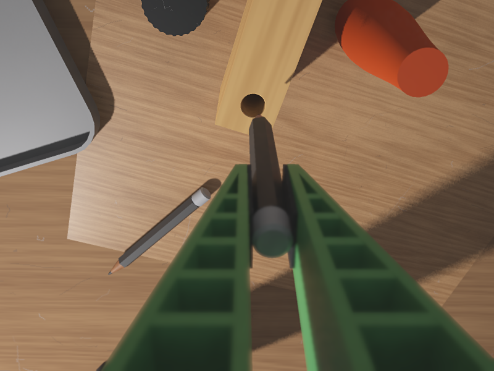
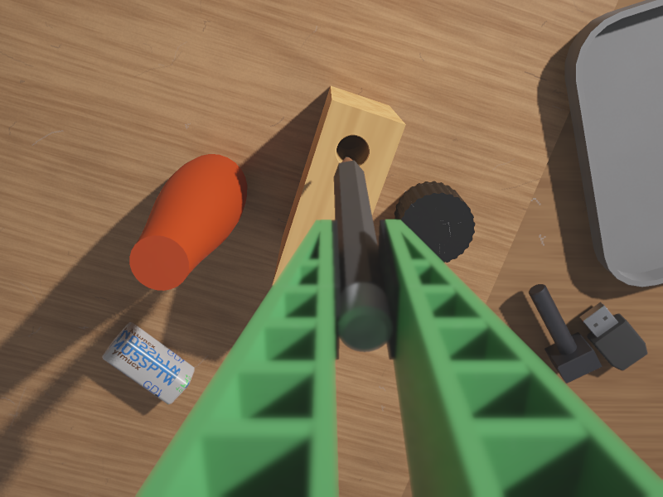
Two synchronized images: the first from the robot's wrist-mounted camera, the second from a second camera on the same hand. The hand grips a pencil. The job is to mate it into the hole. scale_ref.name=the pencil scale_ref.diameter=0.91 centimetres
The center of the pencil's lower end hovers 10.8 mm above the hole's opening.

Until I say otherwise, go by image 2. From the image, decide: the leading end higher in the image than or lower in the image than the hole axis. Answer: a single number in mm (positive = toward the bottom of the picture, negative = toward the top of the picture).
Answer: -0.2
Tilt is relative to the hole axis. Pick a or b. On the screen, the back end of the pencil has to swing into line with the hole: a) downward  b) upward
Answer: b
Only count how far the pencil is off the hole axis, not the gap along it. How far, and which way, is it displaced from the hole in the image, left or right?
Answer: 2.2 mm left
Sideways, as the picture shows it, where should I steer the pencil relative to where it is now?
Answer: Further right
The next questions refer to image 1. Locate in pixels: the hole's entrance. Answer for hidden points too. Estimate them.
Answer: [253, 105]
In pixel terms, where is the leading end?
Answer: [258, 114]
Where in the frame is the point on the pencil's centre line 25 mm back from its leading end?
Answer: [260, 133]
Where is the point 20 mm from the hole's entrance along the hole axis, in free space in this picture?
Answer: [253, 122]
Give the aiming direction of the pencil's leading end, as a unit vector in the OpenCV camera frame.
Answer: [0.00, -0.43, 0.90]
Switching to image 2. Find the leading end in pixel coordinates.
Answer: [347, 157]
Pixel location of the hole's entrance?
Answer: [352, 151]
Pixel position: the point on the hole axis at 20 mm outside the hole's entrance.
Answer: [355, 164]
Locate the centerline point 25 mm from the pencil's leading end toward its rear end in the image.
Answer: [349, 183]
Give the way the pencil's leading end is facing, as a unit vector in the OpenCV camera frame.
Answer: [0.00, -0.43, 0.90]
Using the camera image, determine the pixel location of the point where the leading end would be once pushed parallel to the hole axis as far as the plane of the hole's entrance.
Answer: [345, 151]
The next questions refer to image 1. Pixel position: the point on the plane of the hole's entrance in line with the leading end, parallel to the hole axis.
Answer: [258, 106]
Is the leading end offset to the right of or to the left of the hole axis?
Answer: right
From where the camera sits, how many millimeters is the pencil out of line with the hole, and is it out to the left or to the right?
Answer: 2.2 mm, to the right
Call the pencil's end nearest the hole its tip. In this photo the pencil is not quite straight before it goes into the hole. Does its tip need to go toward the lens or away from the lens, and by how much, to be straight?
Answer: Toward the lens, 5°
